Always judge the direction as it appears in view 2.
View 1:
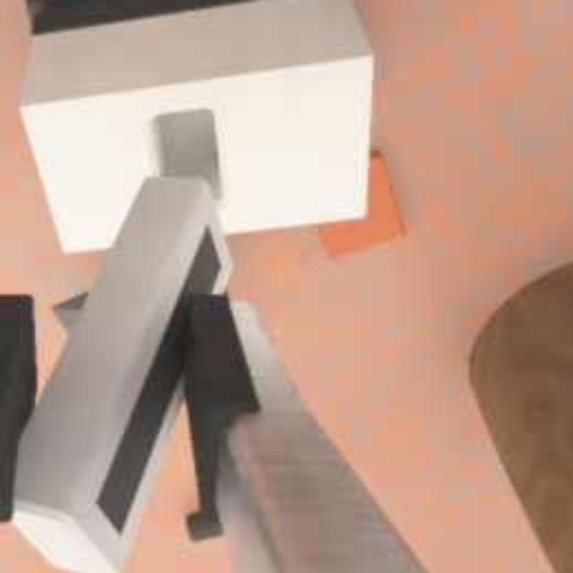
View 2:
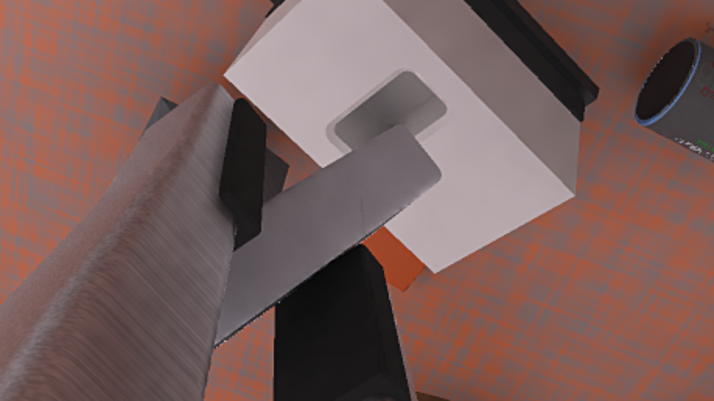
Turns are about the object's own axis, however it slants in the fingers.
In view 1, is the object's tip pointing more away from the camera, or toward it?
Away

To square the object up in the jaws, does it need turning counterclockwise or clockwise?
Clockwise
